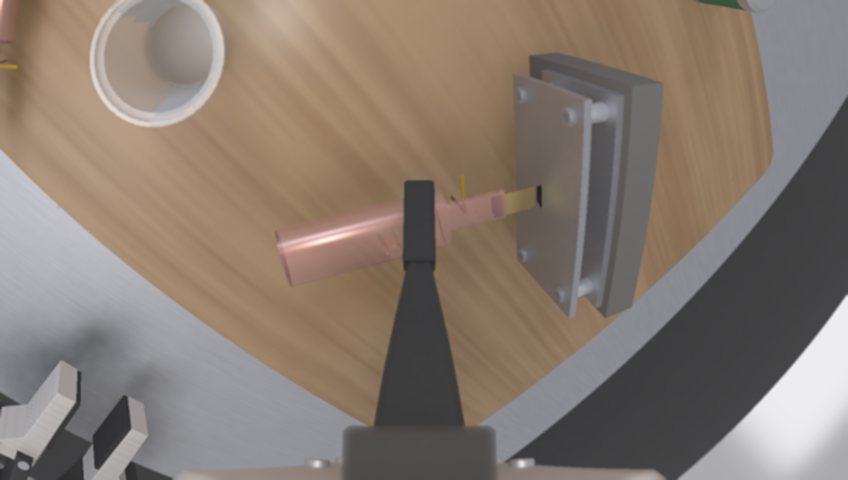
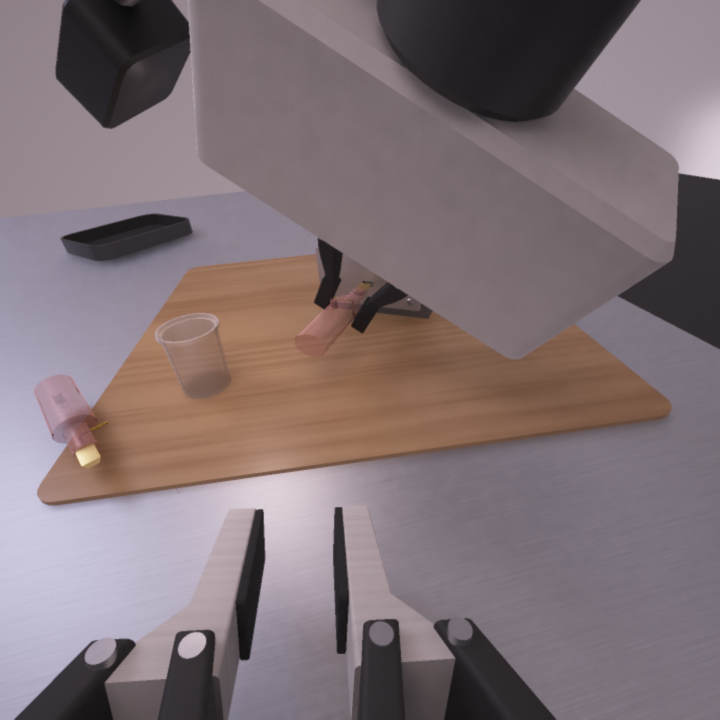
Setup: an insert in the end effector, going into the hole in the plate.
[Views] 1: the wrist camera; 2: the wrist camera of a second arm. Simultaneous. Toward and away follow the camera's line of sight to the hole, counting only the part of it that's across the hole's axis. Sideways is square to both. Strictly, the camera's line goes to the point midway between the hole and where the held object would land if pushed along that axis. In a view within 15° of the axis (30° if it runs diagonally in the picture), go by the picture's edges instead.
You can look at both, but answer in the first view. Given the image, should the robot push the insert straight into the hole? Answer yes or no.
Yes. It's lined up and straight, so push it straight in.
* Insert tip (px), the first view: [533, 195]
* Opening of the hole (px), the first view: [539, 195]
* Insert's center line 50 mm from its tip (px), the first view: [366, 237]
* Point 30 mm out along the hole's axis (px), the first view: [444, 219]
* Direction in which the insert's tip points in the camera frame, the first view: [0.95, -0.25, 0.20]
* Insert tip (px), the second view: [366, 285]
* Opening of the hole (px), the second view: [368, 283]
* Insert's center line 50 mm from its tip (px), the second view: [330, 323]
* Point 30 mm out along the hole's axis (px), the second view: [348, 304]
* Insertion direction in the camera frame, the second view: [0.37, -0.53, 0.76]
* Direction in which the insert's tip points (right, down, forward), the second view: [0.38, -0.53, 0.76]
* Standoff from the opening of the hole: 2.1 mm
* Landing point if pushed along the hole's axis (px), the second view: [367, 283]
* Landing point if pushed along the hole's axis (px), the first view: [539, 194]
